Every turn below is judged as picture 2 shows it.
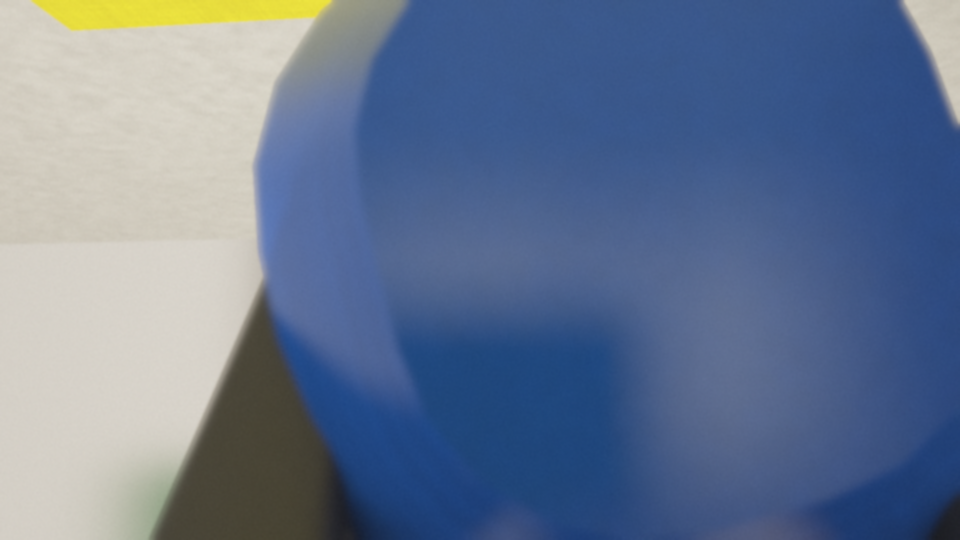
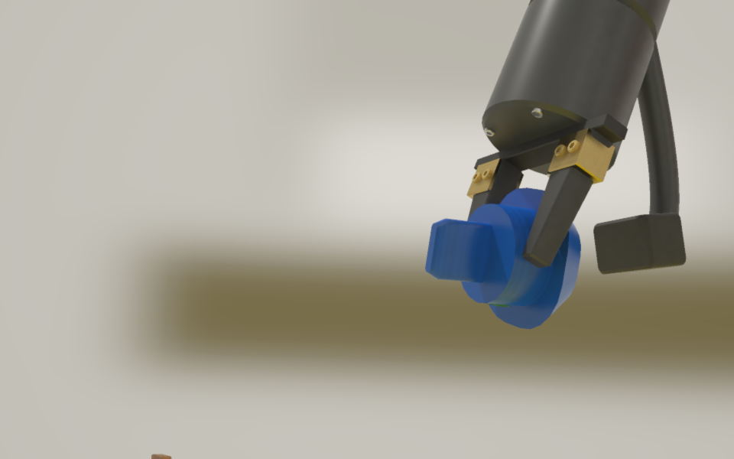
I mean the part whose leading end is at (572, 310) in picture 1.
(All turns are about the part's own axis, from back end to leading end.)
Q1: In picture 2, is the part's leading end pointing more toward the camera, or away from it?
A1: toward

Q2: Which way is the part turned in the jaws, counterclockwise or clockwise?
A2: clockwise
